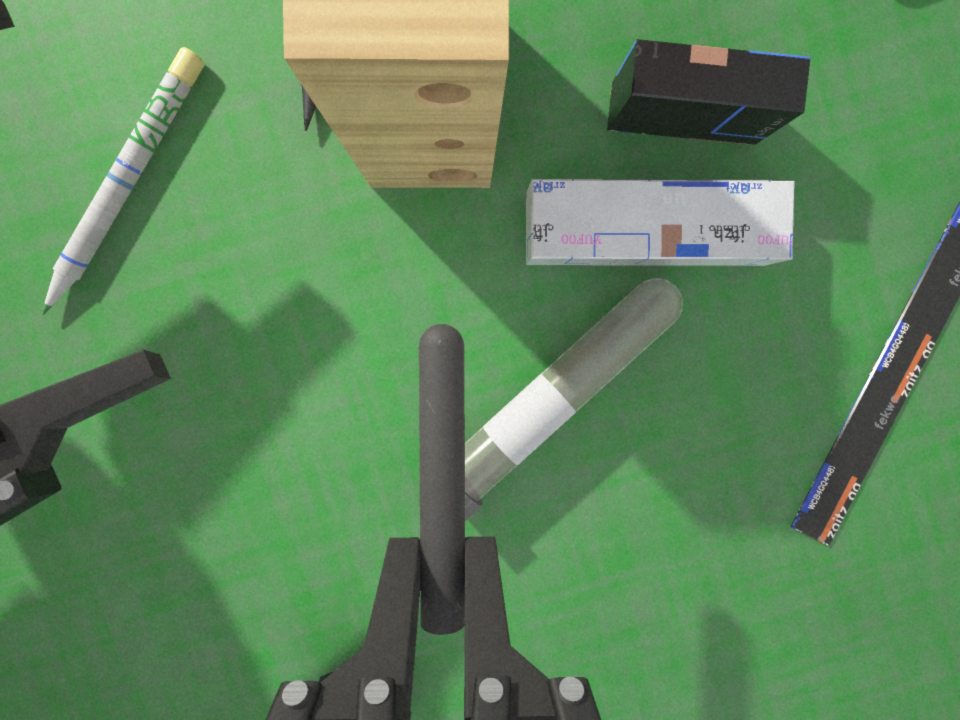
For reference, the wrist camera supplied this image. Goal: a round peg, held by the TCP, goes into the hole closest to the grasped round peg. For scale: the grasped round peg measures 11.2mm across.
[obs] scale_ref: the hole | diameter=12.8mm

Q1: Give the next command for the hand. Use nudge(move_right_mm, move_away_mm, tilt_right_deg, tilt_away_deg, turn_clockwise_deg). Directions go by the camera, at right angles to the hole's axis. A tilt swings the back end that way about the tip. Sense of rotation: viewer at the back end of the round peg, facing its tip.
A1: nudge(1.0, 0.1, 0, 0, 0)
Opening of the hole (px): [444, 96]
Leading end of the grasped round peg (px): [441, 324]
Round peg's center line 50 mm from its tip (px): [442, 526]
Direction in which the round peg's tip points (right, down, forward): [0.00, -1.00, -0.05]
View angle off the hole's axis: 68.0°
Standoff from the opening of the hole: 55 mm
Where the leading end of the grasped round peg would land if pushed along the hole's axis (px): [440, 95]
